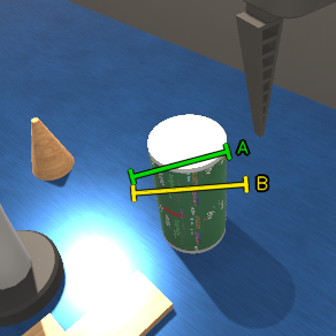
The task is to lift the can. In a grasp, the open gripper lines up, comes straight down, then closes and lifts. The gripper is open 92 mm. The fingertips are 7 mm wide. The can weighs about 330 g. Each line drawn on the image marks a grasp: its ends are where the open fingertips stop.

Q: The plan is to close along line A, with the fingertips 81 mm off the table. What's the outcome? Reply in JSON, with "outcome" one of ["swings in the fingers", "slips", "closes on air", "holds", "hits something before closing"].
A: {"outcome": "holds"}
